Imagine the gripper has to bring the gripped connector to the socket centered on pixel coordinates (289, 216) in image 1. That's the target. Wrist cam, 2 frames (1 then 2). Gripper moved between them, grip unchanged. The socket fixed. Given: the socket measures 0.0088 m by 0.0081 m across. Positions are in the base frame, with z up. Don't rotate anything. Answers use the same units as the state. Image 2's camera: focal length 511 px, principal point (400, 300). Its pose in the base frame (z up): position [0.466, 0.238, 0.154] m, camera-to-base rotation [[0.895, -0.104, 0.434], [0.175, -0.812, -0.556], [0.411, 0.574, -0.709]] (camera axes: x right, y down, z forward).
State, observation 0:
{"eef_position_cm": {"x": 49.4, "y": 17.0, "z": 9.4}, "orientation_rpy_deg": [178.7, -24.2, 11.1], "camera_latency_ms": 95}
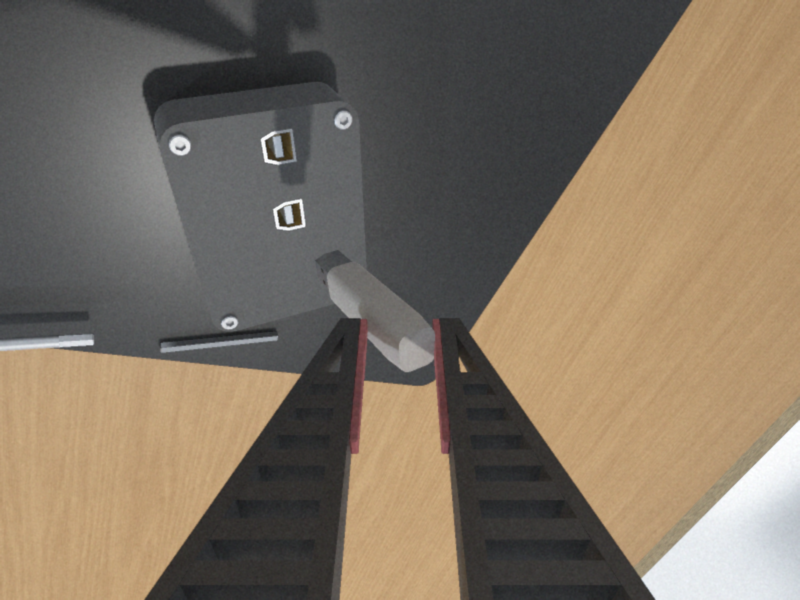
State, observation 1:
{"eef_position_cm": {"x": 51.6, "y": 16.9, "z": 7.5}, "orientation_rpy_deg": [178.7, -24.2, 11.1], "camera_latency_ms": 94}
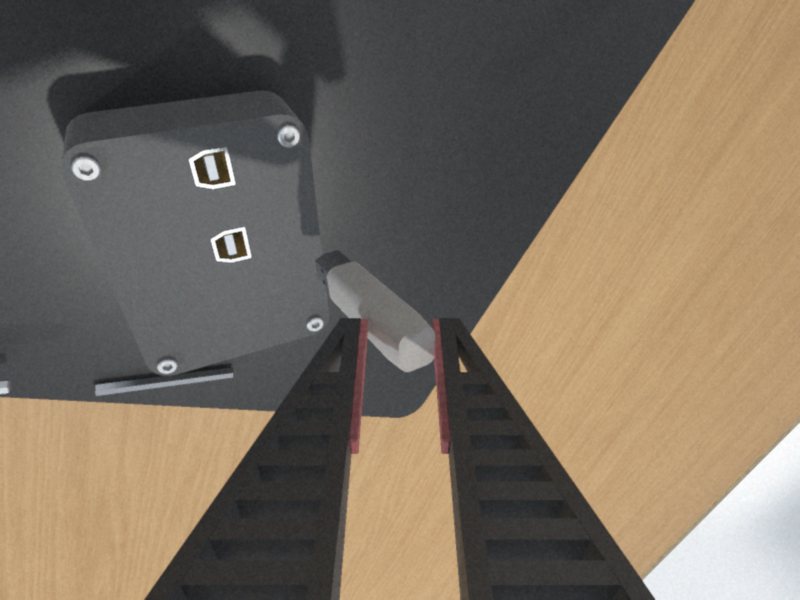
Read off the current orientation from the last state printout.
[178.7, -24.2, 11.1]
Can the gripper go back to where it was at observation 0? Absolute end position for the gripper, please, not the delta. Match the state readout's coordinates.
{"x": 49.4, "y": 17.0, "z": 9.4}
